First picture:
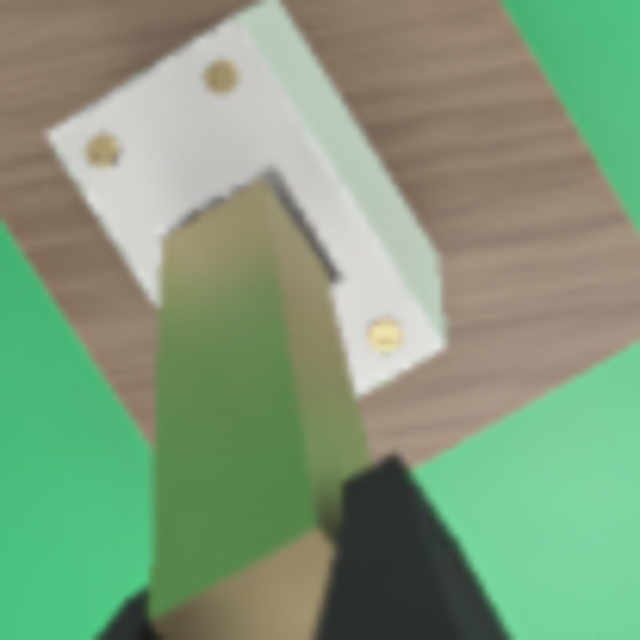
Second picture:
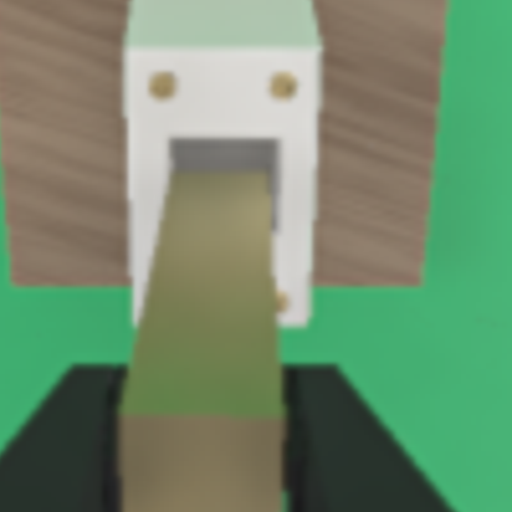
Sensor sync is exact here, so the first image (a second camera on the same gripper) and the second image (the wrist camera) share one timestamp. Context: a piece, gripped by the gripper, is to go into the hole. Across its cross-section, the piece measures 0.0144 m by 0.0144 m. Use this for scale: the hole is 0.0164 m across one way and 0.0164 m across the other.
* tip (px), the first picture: (244, 255)
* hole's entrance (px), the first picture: (250, 256)
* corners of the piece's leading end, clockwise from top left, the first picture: (160, 239), (263, 177), (327, 270), (226, 330)
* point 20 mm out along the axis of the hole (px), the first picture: (232, 294)
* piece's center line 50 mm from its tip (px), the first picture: (266, 460)
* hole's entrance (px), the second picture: (224, 187)
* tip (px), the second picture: (219, 217)
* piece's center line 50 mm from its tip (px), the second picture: (209, 359)
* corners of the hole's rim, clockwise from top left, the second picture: (169, 139), (279, 139), (276, 233), (171, 233)
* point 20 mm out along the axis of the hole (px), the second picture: (226, 258)
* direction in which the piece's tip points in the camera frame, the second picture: [0.03, -0.22, 0.97]
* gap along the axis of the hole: 6.8 mm
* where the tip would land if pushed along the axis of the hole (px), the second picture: (218, 195)
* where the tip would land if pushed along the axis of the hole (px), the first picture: (250, 244)
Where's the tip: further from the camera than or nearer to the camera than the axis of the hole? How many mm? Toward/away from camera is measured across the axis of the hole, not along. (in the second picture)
further, 1.4 mm
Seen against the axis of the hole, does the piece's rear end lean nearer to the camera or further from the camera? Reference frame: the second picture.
nearer
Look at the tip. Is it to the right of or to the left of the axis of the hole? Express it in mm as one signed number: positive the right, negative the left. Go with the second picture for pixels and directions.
-0.9
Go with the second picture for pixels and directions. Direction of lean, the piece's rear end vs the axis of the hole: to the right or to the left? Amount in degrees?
left, 1.5 degrees
